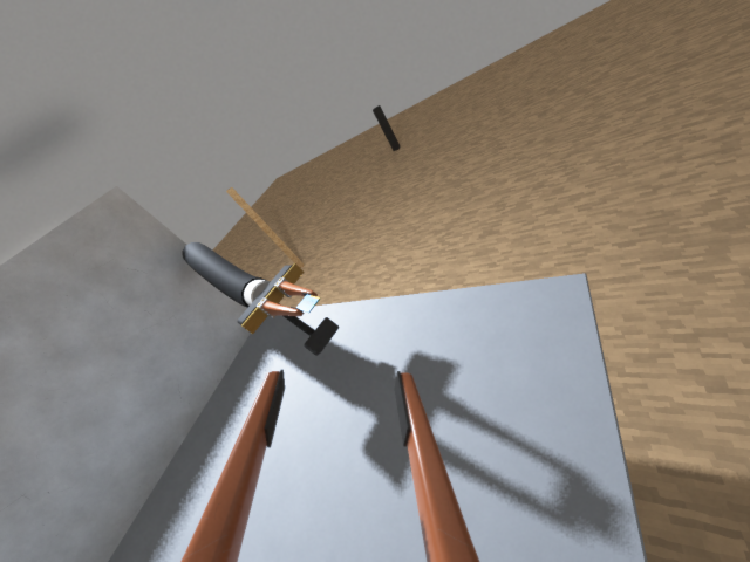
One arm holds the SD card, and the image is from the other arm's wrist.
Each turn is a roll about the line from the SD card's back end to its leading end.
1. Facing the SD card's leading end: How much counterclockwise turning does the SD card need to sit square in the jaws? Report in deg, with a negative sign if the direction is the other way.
0
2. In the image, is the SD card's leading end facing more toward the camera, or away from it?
toward
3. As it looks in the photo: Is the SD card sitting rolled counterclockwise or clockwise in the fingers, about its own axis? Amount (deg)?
0 deg
